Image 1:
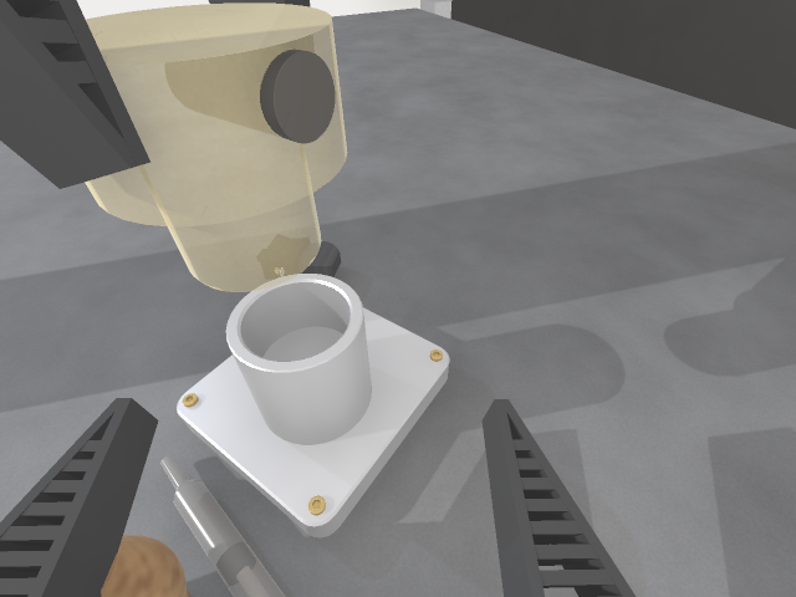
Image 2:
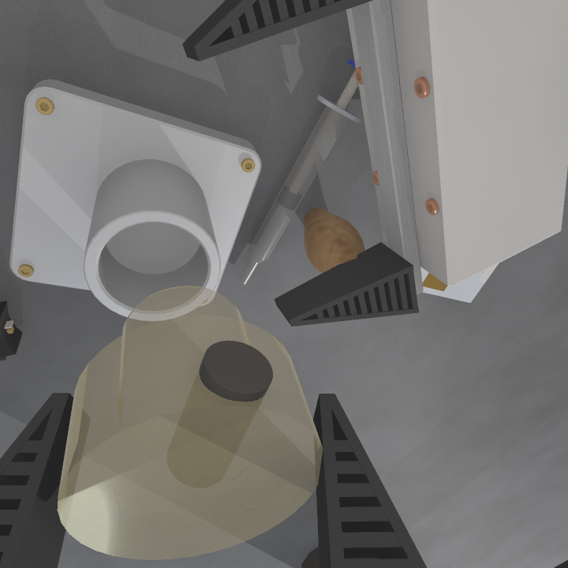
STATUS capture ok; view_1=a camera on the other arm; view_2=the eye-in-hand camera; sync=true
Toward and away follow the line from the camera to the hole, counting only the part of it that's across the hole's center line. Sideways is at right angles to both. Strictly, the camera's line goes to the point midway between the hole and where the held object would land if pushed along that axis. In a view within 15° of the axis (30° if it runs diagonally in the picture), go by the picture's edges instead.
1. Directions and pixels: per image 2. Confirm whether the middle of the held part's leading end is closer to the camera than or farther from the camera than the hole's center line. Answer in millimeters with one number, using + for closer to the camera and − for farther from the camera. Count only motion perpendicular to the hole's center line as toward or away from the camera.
0
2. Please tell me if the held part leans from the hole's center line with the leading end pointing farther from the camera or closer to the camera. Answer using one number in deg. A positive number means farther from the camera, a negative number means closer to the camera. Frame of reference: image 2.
-1
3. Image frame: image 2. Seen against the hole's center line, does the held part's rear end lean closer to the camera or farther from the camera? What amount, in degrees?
1° farther
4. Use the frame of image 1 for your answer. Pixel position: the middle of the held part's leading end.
[257, 251]
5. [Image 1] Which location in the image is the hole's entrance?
[295, 316]
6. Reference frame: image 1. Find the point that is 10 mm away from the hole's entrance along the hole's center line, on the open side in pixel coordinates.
[288, 290]
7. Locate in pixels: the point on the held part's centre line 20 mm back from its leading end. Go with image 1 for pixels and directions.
[229, 166]
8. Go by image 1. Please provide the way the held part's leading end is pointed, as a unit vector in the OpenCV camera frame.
[0.03, 0.72, 0.69]
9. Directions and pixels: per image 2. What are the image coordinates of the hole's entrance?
[155, 270]
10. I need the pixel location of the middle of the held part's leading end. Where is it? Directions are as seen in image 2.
[184, 331]
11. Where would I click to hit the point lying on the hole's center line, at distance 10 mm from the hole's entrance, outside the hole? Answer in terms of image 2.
[155, 291]
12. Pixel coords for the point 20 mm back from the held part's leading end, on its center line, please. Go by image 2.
[191, 393]
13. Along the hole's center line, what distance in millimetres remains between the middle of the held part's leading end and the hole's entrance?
28 mm
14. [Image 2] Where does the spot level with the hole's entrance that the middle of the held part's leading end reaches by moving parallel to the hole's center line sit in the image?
[178, 269]
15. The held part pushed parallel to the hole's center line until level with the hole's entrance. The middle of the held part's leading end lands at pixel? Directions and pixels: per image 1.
[283, 332]
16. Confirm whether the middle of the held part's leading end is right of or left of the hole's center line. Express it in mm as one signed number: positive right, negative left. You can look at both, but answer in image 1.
-4
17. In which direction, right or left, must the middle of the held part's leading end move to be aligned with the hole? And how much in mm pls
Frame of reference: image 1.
4 mm right
